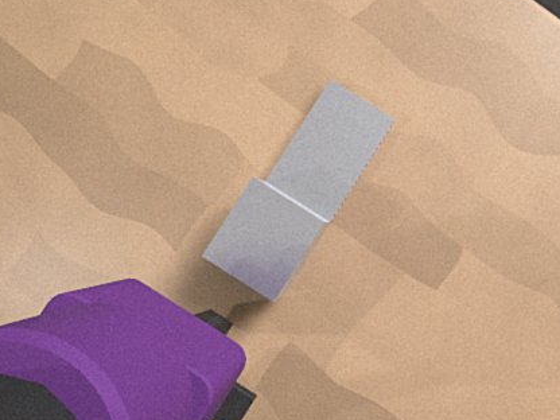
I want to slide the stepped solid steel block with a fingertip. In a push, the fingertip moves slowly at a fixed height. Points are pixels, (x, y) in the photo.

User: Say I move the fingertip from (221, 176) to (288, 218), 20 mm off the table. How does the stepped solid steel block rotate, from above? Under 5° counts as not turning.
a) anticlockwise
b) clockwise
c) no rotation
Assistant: c
